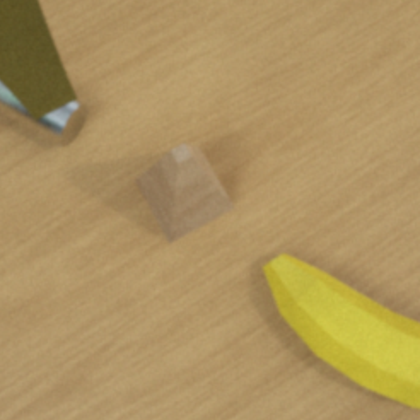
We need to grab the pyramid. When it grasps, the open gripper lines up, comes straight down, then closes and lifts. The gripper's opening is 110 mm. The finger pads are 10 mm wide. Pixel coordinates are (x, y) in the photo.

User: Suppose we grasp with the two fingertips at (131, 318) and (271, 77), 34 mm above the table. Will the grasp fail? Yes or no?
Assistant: Yes
